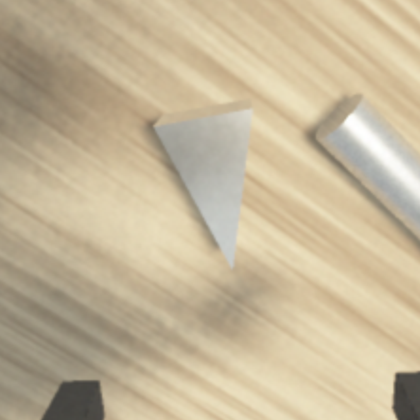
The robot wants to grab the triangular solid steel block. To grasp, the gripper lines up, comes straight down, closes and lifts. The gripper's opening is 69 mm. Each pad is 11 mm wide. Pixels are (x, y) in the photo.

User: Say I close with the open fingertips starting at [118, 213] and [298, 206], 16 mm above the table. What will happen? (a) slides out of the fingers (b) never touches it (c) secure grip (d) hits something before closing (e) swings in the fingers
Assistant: c
